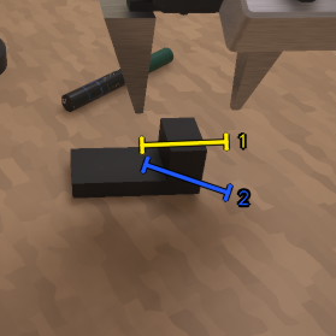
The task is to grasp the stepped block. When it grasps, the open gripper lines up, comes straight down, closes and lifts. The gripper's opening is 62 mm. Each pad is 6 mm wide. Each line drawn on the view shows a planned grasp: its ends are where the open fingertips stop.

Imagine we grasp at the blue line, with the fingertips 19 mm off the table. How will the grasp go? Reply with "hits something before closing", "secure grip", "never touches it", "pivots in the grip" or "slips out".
slips out
